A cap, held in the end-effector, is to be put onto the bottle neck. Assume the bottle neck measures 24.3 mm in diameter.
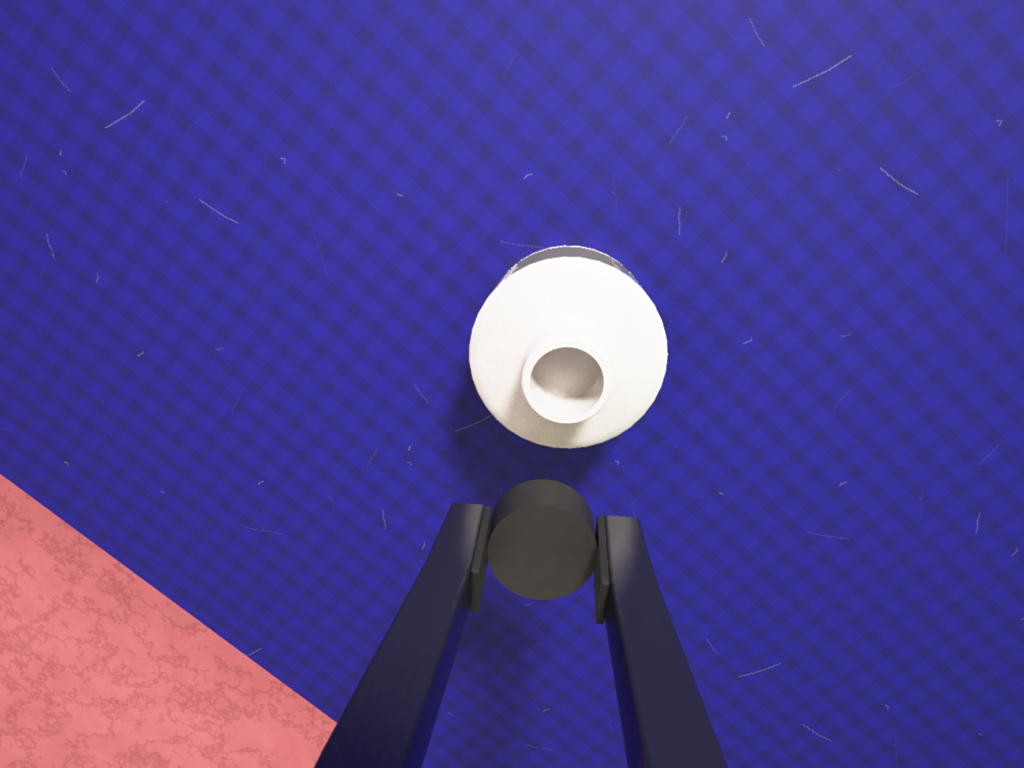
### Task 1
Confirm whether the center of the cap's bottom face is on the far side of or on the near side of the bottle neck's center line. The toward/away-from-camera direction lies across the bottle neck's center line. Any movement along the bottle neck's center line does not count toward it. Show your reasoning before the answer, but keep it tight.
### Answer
Leading end at (542, 524), bottle neck at (566, 382)
Gap along the axis ≈ 3.9 mm
Pushed straight on, it lands at (542, 517)
Its miss has a component of 135.2 px to the far side
Scale that way ≈ 3.28 px/mm
Offset = 135.2 / 3.28 = 41.2 mm
Answer: far side
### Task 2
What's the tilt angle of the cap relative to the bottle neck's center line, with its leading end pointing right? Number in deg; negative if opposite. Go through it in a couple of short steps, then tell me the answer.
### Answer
Leading end at (542, 524)
10 mm back along its center line: (542, 544)
If it were straight, that would be at (540, 544)
The difference has a component of 1.5 px right
At about 3.74 px/mm, that's 1.5 / 3.74 = 0.4 mm
Its back end leans asin(0.4 / 10) = 2° that way, so its leading end points left
Answer: -2
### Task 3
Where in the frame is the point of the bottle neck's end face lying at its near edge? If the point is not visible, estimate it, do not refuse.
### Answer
(569, 340)
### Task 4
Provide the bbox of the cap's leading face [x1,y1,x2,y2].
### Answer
[492, 478, 592, 567]
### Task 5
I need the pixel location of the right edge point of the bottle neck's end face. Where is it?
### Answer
(610, 384)
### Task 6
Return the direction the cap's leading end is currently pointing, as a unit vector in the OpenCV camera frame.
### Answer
[0.05, -0.31, 0.95]
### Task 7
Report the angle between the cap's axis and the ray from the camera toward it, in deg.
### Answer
31°
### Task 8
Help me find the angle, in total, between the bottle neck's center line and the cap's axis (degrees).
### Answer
2°
